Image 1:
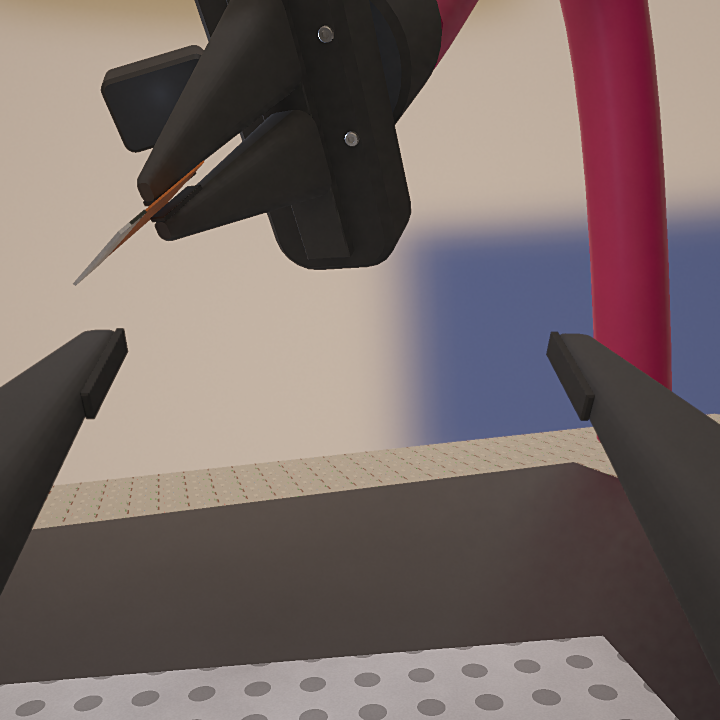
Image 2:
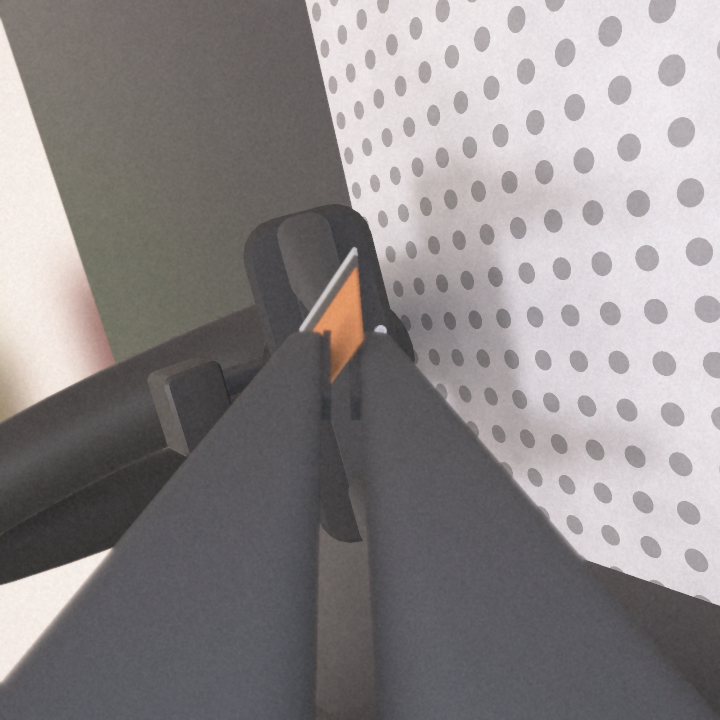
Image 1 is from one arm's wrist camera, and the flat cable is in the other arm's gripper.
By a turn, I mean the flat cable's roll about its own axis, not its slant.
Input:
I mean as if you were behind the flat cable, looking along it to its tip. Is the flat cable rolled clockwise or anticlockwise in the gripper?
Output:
Clockwise
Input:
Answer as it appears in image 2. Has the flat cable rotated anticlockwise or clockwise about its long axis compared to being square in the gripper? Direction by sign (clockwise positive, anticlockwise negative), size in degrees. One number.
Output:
+31
